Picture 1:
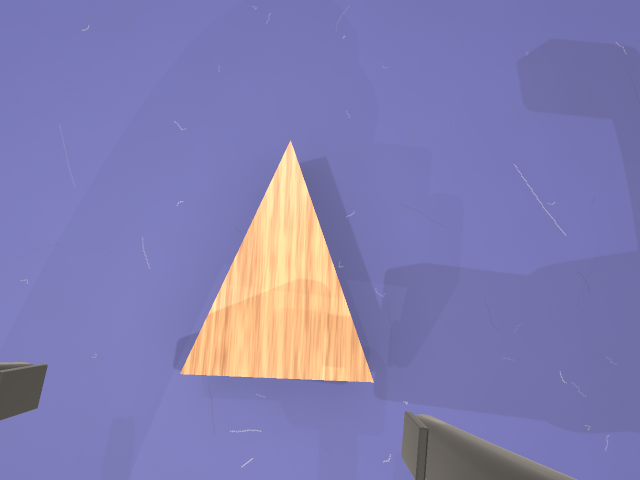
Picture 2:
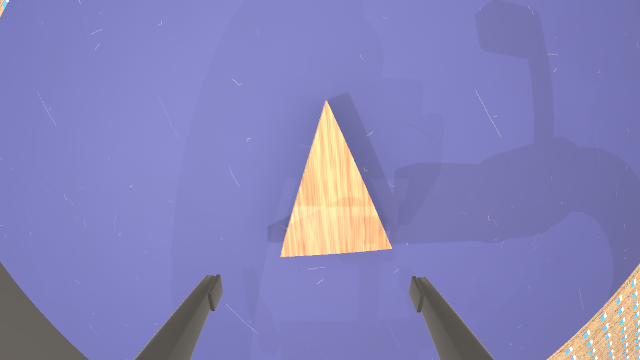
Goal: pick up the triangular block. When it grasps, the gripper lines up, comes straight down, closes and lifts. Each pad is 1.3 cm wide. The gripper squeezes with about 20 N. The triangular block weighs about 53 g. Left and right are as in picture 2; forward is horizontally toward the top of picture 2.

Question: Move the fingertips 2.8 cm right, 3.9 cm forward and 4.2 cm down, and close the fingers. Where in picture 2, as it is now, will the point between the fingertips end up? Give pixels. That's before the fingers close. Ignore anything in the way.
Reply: (360, 197)

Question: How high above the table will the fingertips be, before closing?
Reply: 1.3 cm

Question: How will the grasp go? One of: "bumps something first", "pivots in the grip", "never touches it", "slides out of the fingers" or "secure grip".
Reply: secure grip
